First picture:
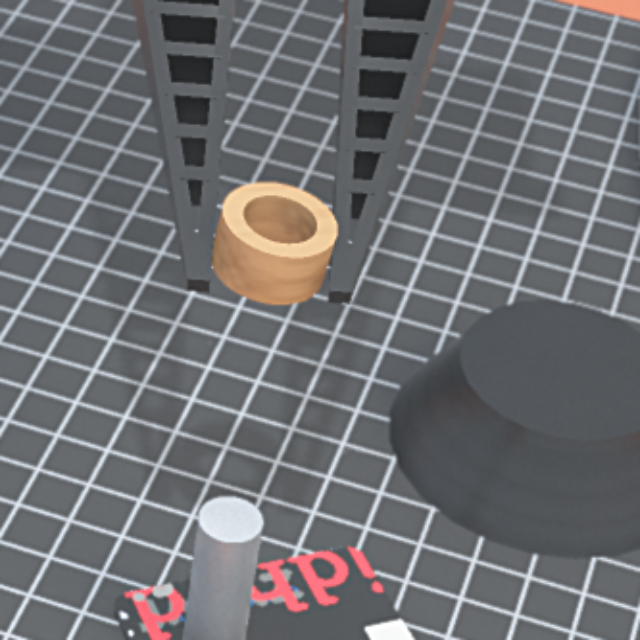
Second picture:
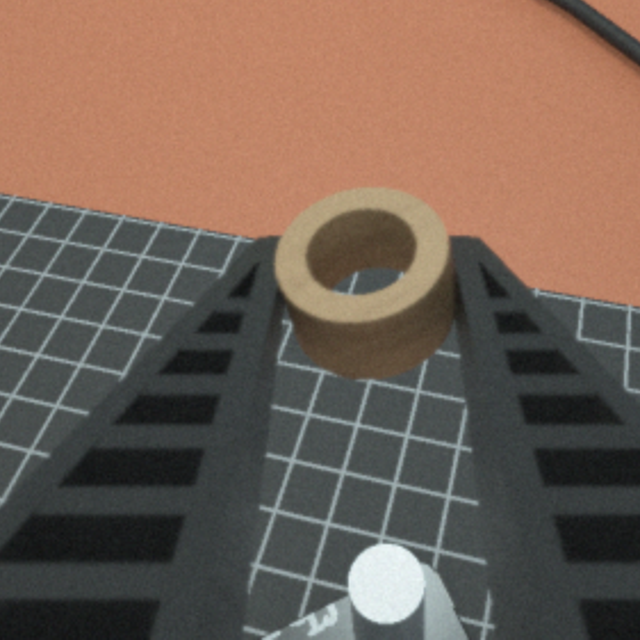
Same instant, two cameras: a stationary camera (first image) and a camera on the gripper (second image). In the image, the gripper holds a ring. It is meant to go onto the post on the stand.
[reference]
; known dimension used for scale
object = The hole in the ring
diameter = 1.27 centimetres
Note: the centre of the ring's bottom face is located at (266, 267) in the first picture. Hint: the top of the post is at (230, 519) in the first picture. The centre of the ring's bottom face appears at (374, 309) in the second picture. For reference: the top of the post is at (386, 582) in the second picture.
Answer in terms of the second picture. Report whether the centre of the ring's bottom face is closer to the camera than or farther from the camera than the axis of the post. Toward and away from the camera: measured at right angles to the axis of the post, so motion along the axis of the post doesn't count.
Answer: farther
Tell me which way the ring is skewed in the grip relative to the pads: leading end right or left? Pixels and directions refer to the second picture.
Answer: right
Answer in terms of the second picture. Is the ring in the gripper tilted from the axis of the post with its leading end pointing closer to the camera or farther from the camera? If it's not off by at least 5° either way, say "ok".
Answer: ok
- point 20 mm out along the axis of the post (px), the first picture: (241, 442)
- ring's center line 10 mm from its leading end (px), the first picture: (279, 222)
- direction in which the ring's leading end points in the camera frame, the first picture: [-0.17, 0.75, 0.64]
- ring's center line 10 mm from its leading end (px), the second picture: (361, 254)
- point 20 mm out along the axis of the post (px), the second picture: (382, 521)
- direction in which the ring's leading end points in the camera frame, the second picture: [0.14, 0.77, 0.62]
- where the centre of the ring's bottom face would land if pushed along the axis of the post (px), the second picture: (387, 558)
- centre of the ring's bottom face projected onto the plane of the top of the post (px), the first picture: (228, 533)
